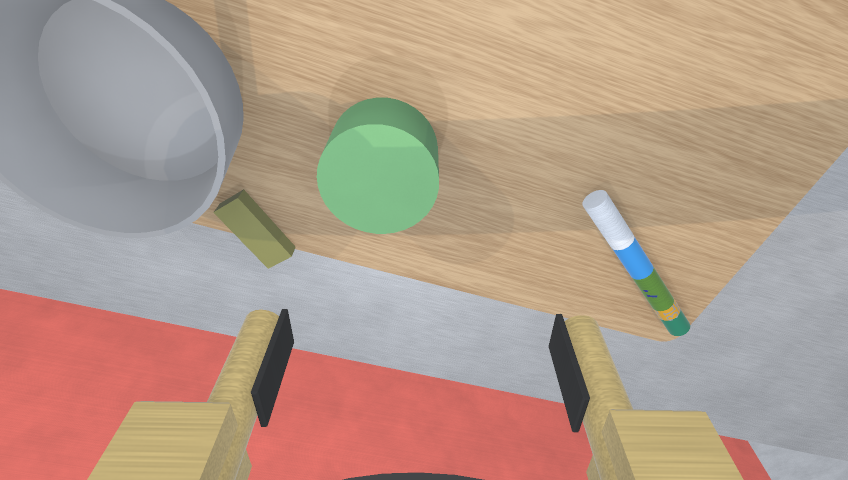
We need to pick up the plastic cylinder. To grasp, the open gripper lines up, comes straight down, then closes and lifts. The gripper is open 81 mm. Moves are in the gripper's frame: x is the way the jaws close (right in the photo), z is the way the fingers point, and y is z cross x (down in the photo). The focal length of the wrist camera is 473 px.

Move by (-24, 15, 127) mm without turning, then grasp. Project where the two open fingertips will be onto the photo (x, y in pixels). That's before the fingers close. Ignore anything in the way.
(306, 179) and (453, 182)

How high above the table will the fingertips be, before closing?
35 mm

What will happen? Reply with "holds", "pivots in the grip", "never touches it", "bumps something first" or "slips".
holds
